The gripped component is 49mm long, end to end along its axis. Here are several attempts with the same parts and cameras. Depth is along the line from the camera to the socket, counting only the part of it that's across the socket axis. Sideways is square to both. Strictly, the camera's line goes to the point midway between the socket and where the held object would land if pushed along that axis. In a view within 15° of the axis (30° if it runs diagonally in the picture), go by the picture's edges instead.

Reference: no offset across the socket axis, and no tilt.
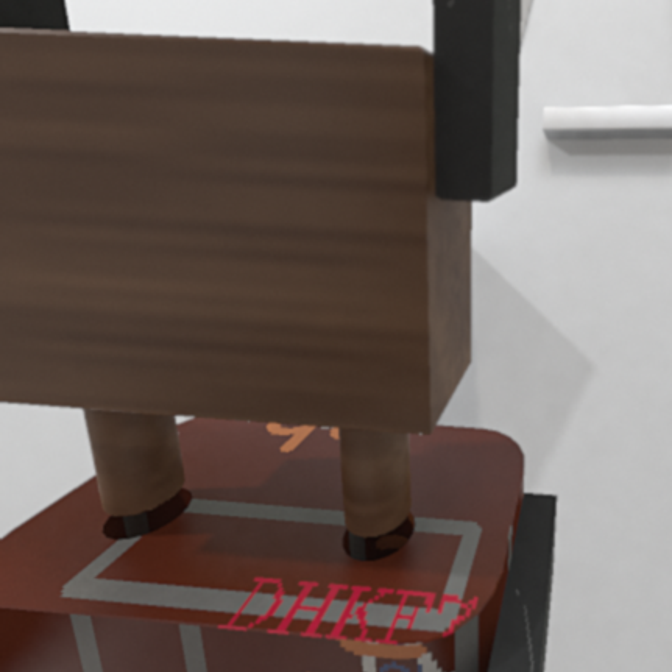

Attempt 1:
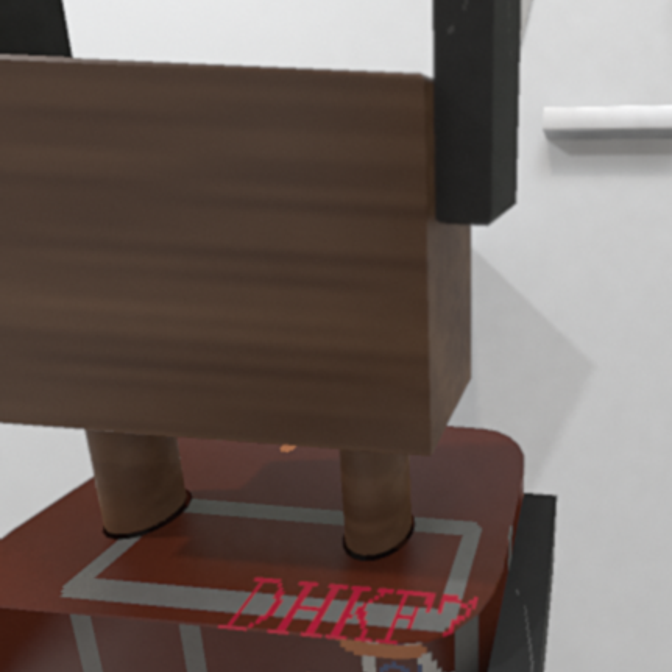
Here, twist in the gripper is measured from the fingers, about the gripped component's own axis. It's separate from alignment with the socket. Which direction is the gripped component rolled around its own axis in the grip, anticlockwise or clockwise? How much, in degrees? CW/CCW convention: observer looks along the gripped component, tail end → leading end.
0.0°
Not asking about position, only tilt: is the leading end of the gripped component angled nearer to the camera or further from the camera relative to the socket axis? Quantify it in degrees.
0.0°
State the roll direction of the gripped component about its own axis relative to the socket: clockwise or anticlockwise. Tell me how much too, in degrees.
0.0°
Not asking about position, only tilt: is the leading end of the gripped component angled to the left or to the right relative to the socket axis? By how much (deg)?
0.0°
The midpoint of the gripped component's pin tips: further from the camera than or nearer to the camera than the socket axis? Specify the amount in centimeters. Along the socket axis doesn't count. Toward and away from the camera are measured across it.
Nearer, 0.03 cm
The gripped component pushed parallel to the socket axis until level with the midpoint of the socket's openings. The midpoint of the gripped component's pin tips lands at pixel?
(262, 523)

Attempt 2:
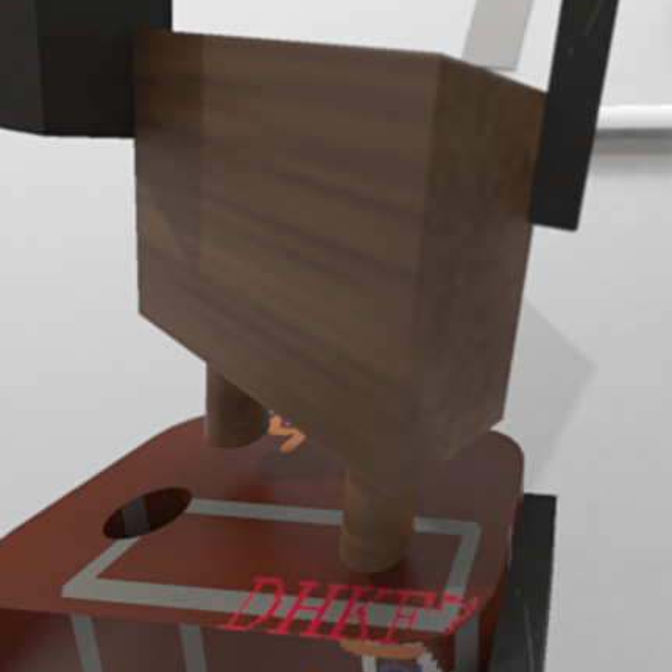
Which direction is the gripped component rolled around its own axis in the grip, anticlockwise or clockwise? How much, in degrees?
Clockwise, 26.4°
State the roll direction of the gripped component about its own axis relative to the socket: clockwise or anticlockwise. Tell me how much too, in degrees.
Clockwise, 26.4°
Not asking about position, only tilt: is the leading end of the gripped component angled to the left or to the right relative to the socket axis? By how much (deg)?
Left, 6.0°
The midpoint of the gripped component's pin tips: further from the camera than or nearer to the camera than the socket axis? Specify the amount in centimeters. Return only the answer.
Further, 0.04 cm
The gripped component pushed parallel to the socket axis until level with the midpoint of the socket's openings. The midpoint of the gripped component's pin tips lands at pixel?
(301, 505)

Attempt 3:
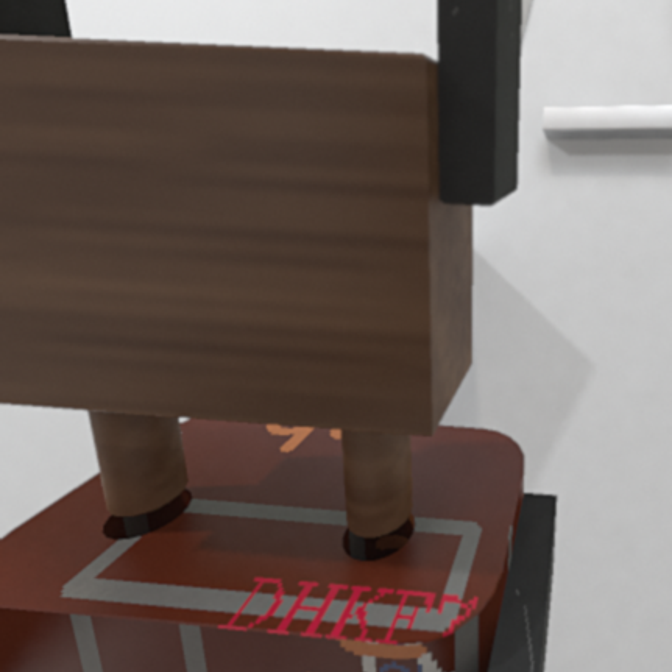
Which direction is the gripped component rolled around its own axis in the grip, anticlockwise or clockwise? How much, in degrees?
Clockwise, 0.6°
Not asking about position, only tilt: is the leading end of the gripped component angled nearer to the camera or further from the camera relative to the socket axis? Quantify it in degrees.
0.0°
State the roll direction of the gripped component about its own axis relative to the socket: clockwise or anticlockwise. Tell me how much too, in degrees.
0.0°
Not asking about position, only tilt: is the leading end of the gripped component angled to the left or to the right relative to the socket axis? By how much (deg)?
0.0°
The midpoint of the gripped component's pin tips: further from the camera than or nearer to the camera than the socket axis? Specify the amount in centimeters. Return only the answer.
Further, 0.03 cm
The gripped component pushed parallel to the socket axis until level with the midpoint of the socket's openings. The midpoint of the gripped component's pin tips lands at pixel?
(265, 518)

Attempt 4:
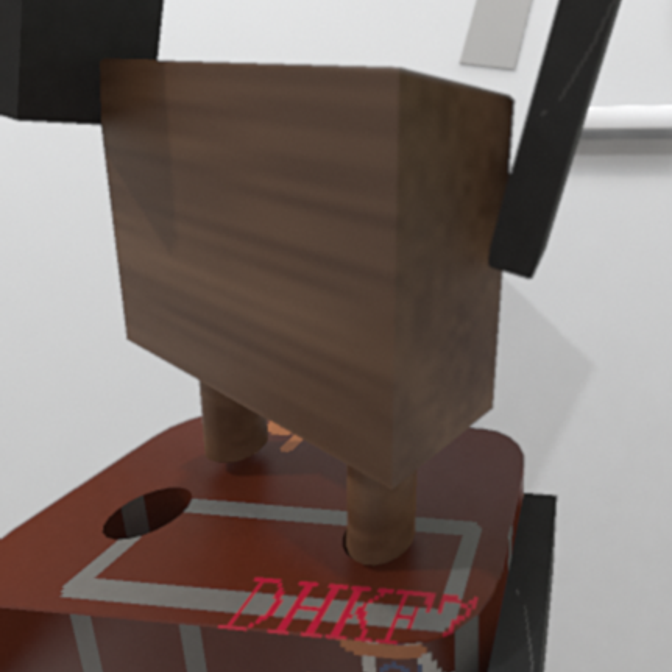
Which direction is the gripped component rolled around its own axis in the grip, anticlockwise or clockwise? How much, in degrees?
Clockwise, 23.6°
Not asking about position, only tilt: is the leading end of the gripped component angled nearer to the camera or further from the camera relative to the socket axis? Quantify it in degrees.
Further, 1.8°
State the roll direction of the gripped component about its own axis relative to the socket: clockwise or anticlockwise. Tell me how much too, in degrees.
Clockwise, 23.6°
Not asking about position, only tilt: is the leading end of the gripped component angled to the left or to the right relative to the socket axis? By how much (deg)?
Left, 2.3°
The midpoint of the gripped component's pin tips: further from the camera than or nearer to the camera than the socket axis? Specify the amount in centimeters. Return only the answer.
Further, 0.19 cm
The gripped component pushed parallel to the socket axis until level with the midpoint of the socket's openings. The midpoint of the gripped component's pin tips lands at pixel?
(303, 496)

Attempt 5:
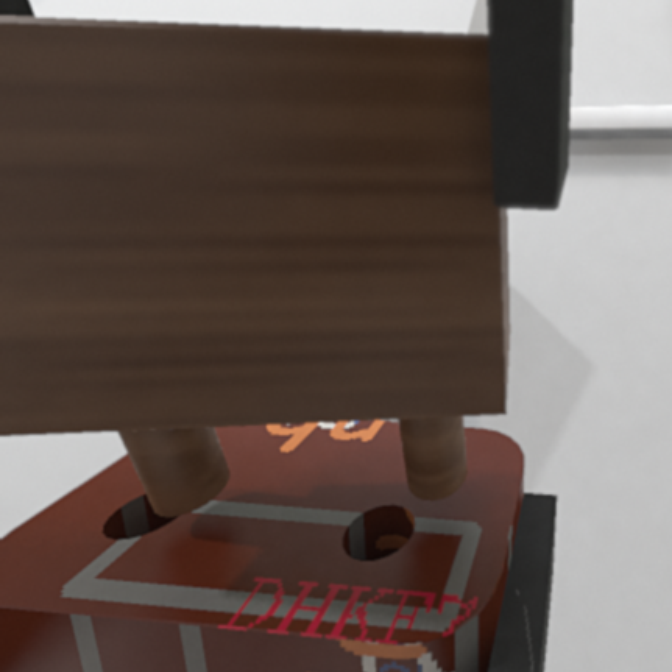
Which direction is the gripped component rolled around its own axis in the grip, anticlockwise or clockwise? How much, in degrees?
Anticlockwise, 8.5°
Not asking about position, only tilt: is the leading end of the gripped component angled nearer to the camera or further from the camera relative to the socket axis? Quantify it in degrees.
Further, 8.0°
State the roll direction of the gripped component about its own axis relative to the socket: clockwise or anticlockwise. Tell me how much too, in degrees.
Anticlockwise, 8.5°
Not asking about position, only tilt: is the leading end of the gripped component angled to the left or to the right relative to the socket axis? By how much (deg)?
Right, 6.5°
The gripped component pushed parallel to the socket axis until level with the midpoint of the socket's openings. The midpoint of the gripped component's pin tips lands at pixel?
(321, 511)

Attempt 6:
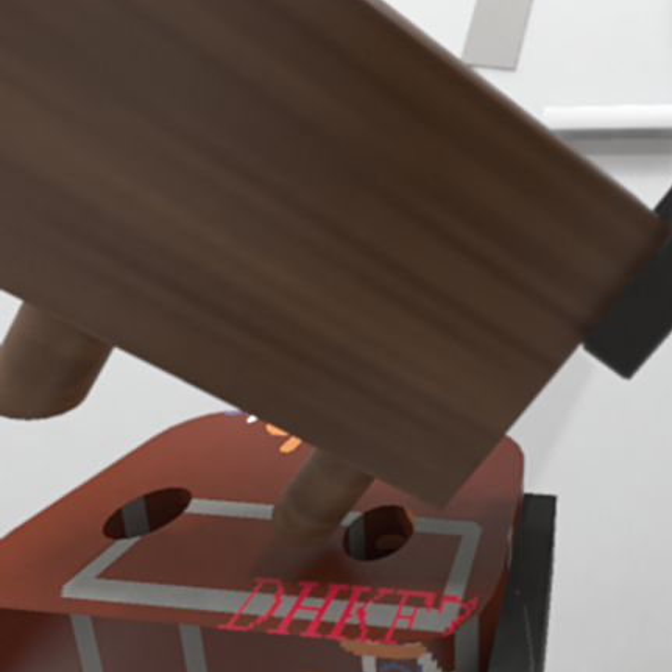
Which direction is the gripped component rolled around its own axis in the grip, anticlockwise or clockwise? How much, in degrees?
Anticlockwise, 8.1°
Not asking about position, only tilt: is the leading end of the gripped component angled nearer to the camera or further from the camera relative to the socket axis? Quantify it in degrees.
Further, 24.9°
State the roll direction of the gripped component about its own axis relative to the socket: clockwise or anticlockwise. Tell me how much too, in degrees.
Anticlockwise, 8.1°
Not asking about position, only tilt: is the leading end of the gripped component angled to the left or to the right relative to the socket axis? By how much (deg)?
Left, 24.6°
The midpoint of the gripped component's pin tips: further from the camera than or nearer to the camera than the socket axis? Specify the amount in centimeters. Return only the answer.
Nearer, 0.01 cm
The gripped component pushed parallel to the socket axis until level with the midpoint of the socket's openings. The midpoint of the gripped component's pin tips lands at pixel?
(192, 551)

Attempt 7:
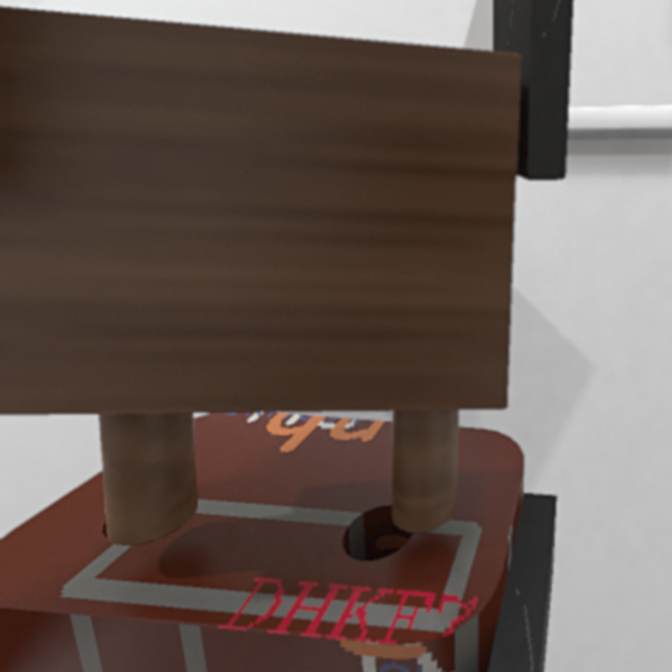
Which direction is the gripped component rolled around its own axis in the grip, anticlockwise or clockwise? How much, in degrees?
Clockwise, 19.1°
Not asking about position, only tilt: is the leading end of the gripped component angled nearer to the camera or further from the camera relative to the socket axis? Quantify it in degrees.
Nearer, 4.4°
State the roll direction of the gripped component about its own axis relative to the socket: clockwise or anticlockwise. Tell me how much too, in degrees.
Anticlockwise, 9.7°
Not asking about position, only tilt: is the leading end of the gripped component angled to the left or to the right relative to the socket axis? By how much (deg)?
Left, 3.4°
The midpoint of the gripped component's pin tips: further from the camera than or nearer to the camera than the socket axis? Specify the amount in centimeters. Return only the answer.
Nearer, 0.53 cm
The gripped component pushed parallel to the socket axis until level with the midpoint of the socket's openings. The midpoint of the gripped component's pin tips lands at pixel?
(297, 542)
